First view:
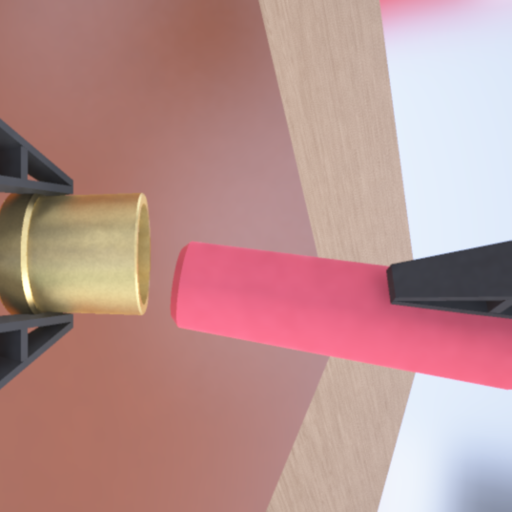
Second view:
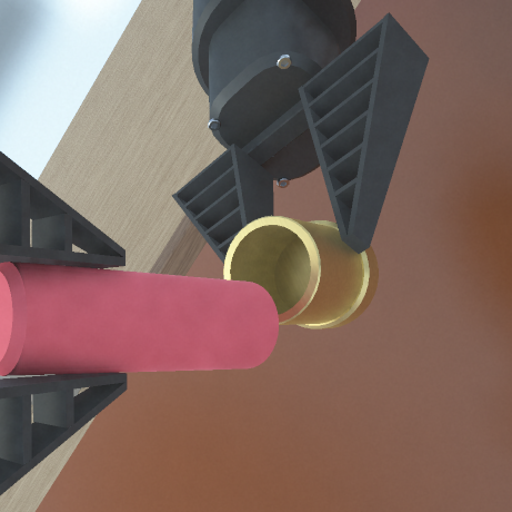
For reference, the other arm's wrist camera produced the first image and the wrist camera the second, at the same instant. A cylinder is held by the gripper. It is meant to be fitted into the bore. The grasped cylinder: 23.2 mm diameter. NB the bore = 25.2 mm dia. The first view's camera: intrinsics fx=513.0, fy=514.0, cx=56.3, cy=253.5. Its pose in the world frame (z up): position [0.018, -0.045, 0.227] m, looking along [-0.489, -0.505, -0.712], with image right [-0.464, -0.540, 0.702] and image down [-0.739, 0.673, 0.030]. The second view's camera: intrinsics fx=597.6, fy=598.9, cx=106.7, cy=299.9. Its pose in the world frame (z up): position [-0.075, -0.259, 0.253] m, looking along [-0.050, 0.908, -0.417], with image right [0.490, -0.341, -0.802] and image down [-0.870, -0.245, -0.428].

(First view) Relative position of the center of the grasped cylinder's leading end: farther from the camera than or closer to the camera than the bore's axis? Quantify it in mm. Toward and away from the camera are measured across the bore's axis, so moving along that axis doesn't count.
Farther, 13 mm
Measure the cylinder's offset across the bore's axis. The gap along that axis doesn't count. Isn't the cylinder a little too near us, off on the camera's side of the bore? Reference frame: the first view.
No
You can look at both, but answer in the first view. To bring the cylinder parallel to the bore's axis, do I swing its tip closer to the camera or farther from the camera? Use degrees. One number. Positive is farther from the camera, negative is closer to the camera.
-6
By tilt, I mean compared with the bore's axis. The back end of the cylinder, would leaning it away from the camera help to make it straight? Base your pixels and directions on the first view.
Yes
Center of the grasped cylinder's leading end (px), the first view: (178, 283)
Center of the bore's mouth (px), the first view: (144, 253)
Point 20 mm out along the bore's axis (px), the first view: (228, 253)
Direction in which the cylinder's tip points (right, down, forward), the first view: [-0.92, -0.14, 0.38]
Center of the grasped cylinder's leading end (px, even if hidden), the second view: (249, 325)
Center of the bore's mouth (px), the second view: (268, 270)
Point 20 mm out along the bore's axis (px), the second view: (225, 266)
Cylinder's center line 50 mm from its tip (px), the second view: (92, 320)
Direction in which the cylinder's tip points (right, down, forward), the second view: [0.83, 0.04, 0.56]
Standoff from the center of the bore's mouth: 8 mm
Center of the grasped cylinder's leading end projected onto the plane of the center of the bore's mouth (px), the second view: (264, 324)
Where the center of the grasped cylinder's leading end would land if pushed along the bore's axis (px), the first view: (149, 282)
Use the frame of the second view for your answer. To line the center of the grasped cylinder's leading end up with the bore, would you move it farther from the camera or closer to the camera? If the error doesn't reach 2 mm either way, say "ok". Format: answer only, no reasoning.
ok
